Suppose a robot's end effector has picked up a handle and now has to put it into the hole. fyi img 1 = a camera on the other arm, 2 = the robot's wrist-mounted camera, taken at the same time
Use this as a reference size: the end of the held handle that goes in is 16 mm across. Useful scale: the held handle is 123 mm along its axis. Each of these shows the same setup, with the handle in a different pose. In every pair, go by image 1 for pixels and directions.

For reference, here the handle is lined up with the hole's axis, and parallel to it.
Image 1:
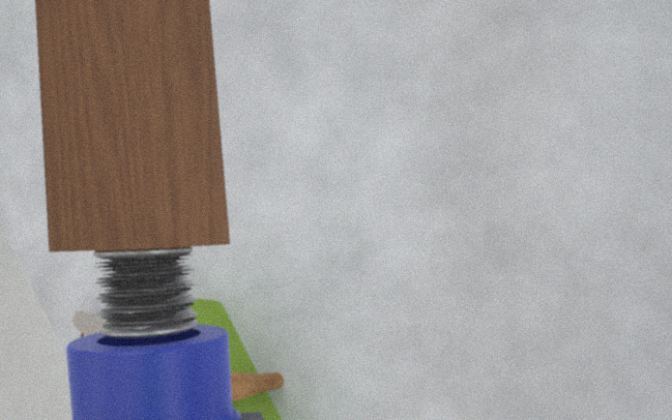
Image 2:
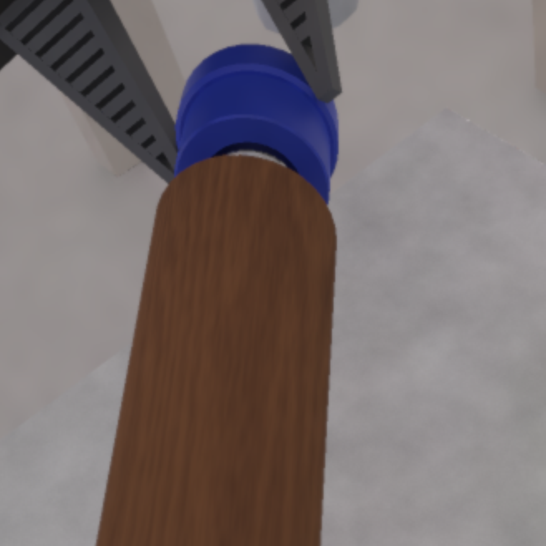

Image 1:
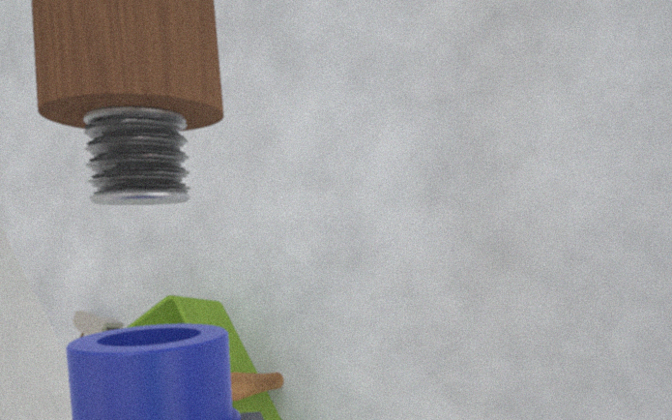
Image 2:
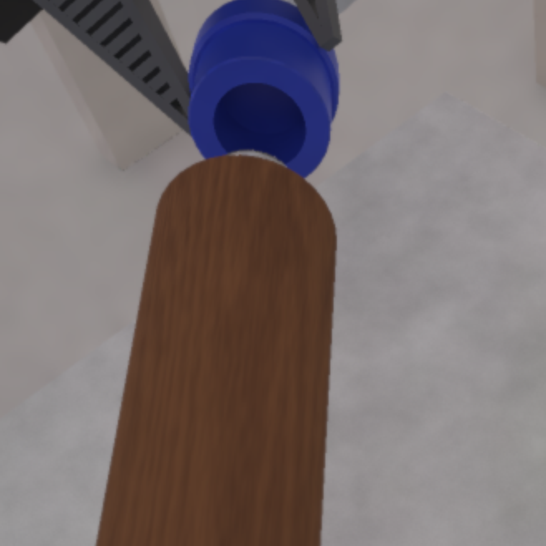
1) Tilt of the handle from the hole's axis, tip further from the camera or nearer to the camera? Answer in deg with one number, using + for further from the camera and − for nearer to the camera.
-0.1

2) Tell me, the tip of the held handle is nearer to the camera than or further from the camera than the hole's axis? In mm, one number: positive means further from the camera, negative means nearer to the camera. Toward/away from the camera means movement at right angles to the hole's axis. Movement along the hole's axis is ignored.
0
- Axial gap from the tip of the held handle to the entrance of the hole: 22 mm

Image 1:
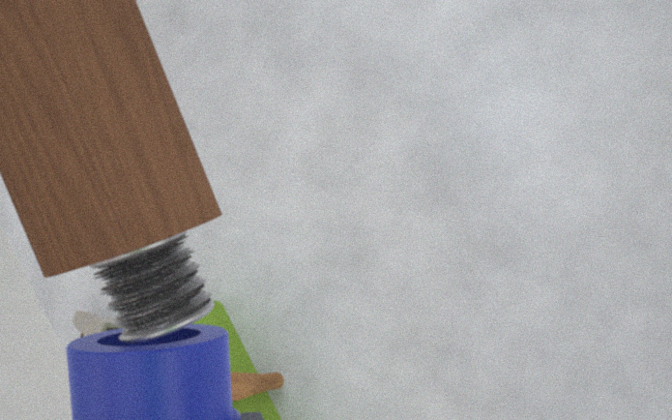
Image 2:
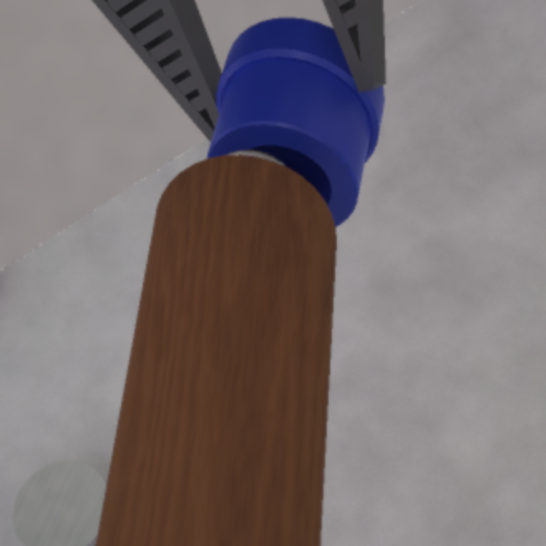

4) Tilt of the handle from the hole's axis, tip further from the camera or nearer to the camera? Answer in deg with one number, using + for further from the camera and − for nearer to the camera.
3.1

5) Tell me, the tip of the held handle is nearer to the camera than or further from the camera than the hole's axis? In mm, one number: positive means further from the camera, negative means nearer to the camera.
-3
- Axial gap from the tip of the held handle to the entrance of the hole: 2 mm

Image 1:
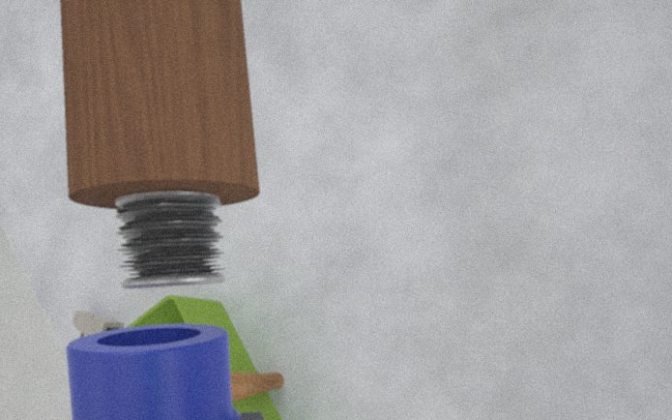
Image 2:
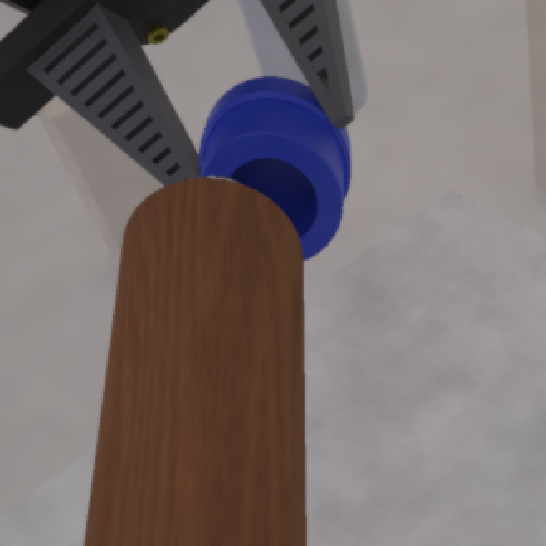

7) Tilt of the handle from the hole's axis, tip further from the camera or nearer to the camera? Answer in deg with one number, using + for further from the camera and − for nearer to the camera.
-4.9

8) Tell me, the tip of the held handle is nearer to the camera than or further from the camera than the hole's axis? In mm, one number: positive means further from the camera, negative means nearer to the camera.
-7
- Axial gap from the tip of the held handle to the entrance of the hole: 9 mm

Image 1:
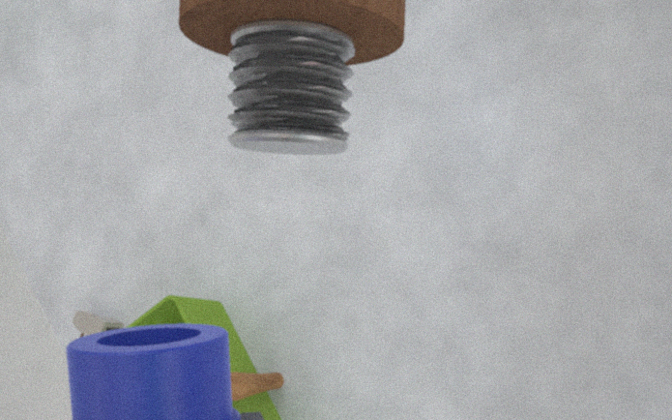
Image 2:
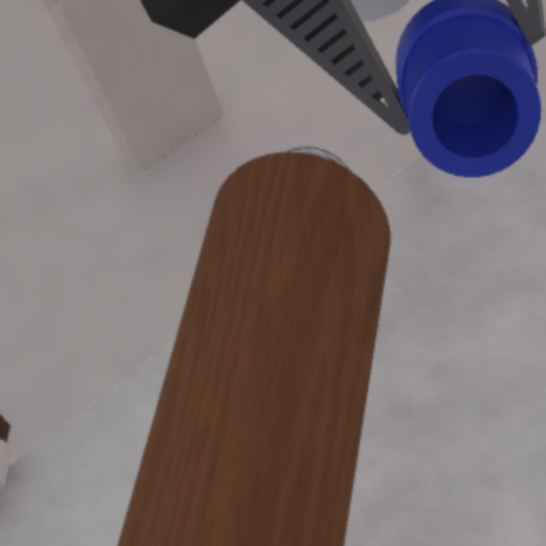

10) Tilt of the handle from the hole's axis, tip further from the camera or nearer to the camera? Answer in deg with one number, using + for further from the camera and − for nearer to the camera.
3.5

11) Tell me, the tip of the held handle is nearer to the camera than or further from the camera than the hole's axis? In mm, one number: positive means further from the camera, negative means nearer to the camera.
-21
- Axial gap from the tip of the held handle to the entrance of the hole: 27 mm
